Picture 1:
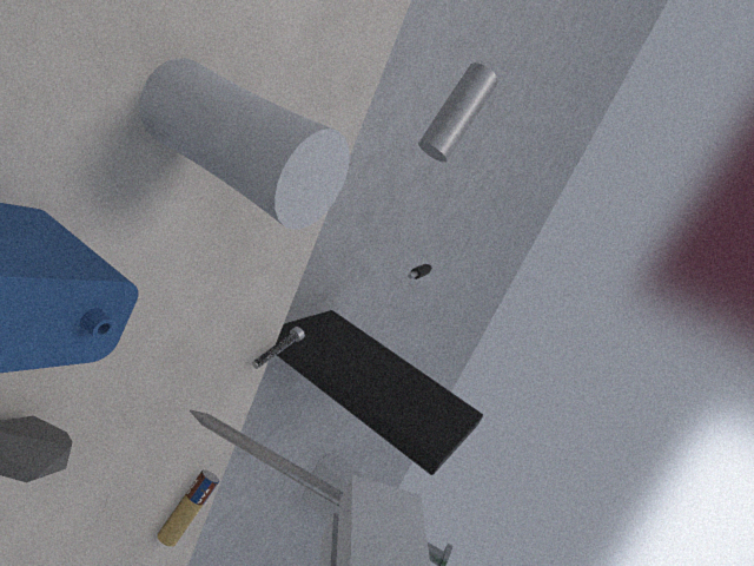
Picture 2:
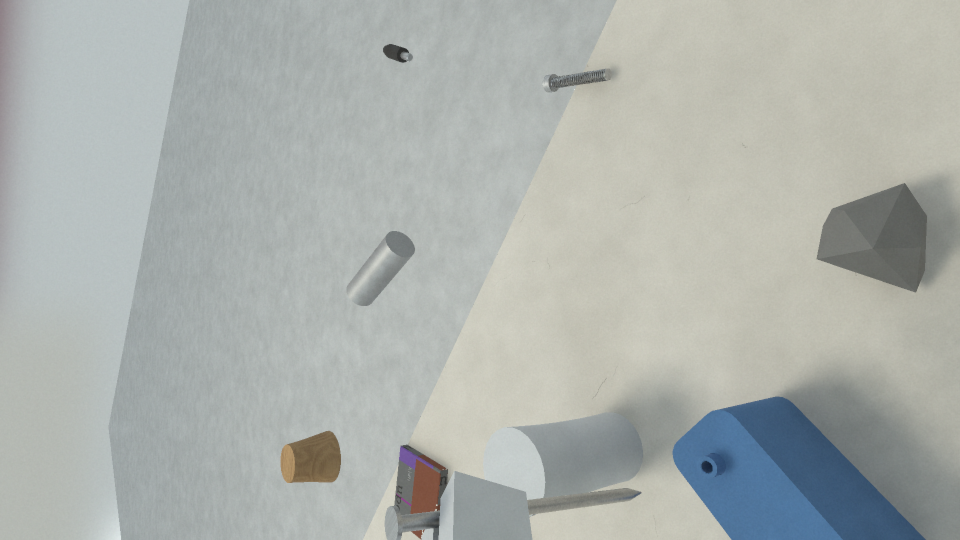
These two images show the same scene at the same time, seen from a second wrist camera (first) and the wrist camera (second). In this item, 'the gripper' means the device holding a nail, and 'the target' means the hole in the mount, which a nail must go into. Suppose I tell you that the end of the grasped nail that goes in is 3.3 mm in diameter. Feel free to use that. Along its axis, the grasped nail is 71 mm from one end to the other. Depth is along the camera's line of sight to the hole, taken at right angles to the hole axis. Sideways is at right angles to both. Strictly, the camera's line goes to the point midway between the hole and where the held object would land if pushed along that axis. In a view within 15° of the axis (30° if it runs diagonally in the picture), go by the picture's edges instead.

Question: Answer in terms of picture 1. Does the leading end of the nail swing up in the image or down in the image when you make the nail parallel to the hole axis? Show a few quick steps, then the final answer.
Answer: Leading end at [190, 410]
50 mm back along its center line: [362, 512]
If it were straight, that would be at [339, 546]
The difference has a component of 41.7 px up in the image
At about 4.79 px/mm, that's 41.7 / 4.79 = 8.7 mm
Its back end leans asin(8.7 / 50) = 10° that way, so its leading end points down in the image
Answer: Up
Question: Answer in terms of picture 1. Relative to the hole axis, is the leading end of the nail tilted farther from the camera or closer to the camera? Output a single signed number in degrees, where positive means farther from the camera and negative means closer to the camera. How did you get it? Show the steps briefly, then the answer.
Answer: If it were straight, the nail would be seen about 61° from end-on
It's seen about 66° from end-on
Its back end leans 66 - 61 = 5° farther from the camera, so its leading end points closer to the camera
Answer: -5
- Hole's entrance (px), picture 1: [104, 329]
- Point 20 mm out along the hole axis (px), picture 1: [148, 369]
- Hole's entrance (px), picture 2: [706, 467]
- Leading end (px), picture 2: [640, 492]
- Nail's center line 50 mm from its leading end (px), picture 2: [480, 513]
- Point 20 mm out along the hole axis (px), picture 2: [673, 479]
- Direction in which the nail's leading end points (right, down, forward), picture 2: [0.86, 0.11, 0.50]
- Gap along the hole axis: 37.9 mm
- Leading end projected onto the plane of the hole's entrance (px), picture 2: [708, 467]
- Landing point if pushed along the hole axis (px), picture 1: [102, 330]
